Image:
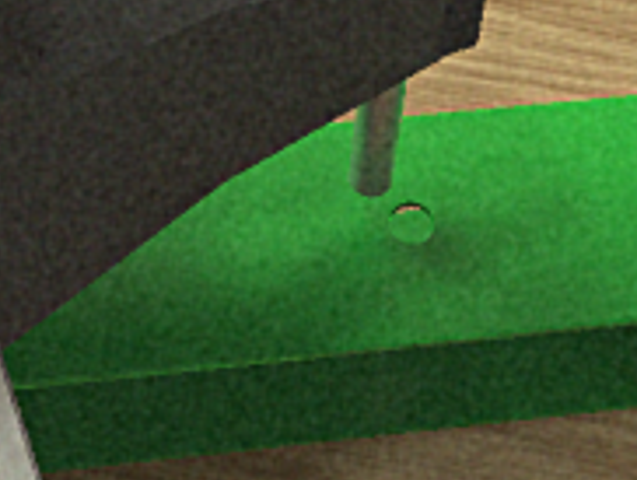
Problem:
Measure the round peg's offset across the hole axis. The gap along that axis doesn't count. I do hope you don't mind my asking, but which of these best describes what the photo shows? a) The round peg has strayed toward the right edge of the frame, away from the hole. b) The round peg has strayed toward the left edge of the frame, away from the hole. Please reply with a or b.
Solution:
b
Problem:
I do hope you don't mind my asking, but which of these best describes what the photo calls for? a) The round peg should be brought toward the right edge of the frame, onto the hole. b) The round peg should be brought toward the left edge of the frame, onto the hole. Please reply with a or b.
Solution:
a
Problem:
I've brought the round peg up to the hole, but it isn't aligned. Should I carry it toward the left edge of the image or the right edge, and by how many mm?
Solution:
The right edge, 6 mm
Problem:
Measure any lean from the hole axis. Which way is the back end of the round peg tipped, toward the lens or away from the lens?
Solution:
Away from the lens
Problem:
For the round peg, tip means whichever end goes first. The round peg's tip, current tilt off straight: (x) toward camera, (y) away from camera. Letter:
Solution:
x
